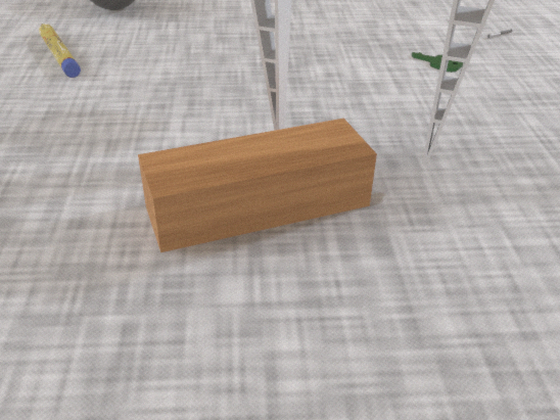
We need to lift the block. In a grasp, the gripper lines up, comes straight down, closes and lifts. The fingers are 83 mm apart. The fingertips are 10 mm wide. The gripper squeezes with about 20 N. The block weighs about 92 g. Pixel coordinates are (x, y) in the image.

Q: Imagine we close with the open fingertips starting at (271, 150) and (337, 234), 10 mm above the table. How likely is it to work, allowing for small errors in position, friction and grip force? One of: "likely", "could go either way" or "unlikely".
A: likely
